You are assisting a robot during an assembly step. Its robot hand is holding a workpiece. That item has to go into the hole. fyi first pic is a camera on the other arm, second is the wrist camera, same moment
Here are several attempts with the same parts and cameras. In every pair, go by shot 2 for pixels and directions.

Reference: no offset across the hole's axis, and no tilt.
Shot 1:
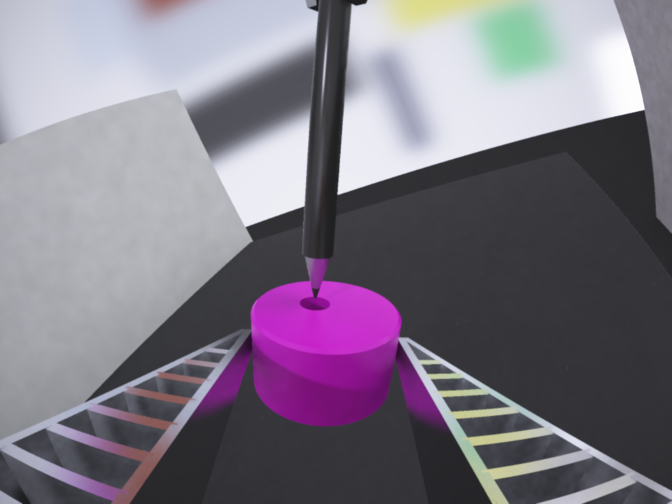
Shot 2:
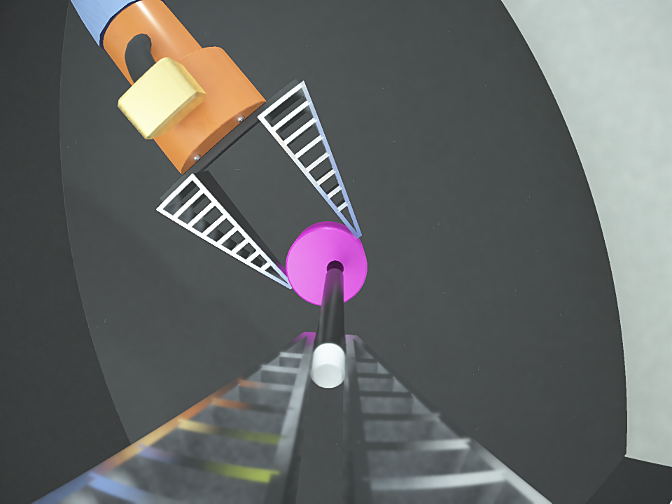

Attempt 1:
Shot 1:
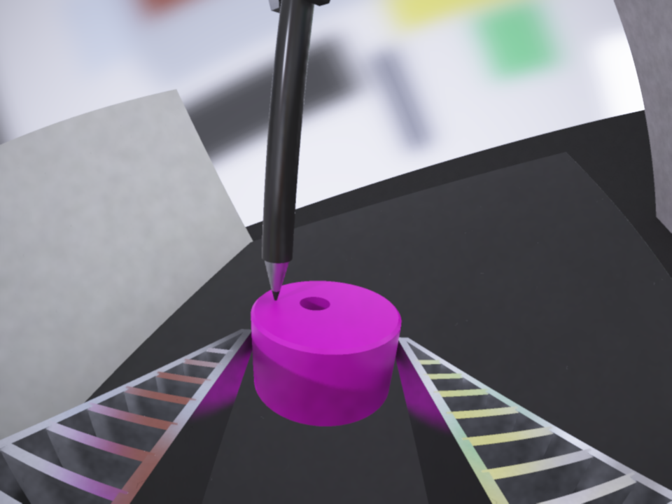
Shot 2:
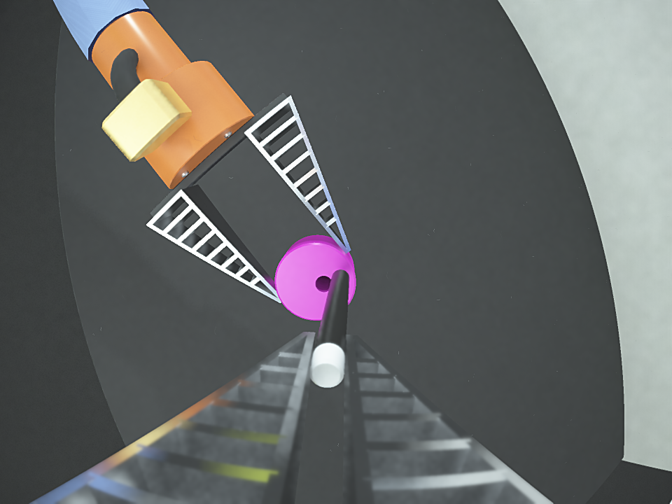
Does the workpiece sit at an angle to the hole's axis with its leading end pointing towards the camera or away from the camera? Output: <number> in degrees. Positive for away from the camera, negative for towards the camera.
0.3

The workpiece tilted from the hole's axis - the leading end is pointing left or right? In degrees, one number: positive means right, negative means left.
2.2

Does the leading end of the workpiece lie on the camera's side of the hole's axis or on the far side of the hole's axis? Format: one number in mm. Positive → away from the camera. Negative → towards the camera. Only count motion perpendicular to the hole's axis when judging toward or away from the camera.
-9.1
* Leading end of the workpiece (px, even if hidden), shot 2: (341, 271)
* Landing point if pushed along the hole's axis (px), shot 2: (341, 271)
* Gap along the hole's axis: 0.2 mm

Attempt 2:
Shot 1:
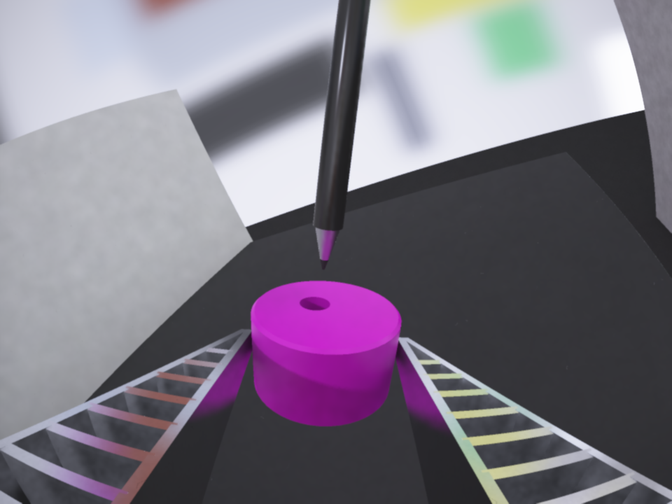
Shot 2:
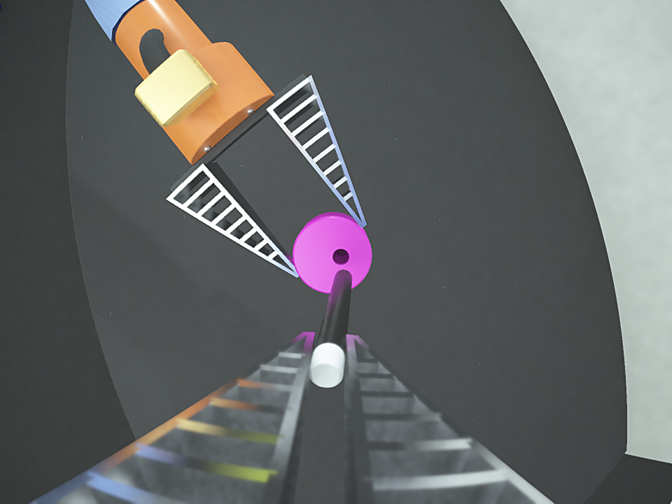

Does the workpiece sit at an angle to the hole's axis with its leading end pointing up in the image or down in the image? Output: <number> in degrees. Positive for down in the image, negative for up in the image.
0.2

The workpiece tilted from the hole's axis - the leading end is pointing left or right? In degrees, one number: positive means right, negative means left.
3.2

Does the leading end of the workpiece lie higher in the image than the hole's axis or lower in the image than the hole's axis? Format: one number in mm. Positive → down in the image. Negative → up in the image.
6.4
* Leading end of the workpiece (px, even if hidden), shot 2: (344, 271)
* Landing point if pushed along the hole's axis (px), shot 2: (344, 266)
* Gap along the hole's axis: 10.3 mm

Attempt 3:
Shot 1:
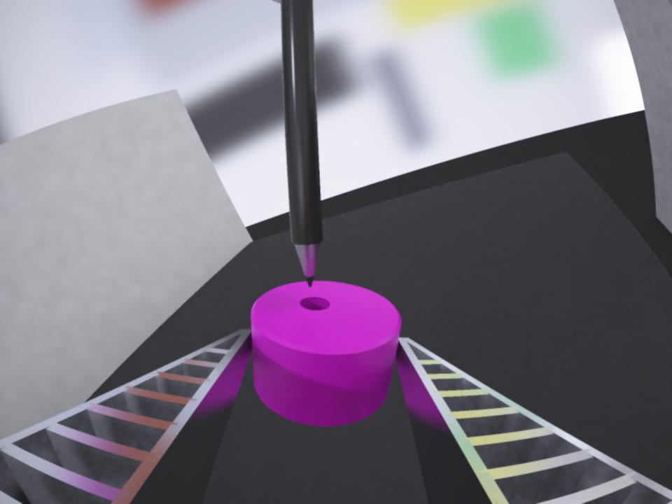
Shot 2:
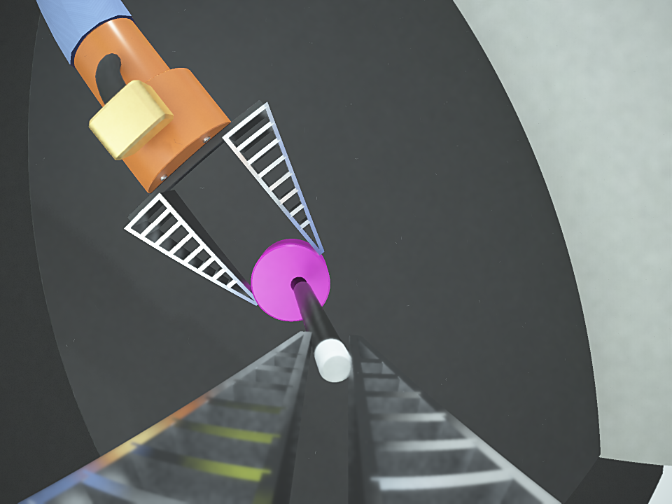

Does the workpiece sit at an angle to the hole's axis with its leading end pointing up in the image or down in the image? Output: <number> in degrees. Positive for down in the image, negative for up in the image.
2.7

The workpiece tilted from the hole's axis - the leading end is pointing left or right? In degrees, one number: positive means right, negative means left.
-5.9

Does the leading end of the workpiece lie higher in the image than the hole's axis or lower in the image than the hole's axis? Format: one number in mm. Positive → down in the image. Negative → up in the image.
-1.8
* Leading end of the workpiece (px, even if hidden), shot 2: (300, 284)
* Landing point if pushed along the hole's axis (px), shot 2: (300, 282)
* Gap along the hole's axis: 6.7 mm
